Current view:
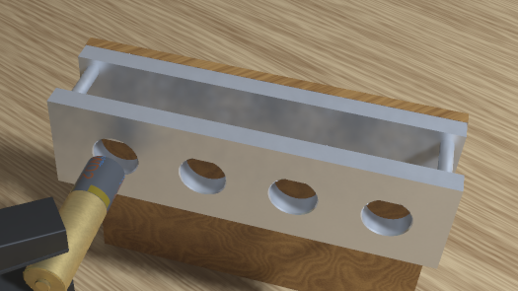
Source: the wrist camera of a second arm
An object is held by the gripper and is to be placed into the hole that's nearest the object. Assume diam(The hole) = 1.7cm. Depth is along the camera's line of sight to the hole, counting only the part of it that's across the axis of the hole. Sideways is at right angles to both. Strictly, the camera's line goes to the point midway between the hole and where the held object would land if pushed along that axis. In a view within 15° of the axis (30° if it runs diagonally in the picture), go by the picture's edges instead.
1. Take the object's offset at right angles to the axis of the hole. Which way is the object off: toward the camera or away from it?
Toward the camera, 1 mm.
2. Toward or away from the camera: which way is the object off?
Toward the camera
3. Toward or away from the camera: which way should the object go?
Away from the camera
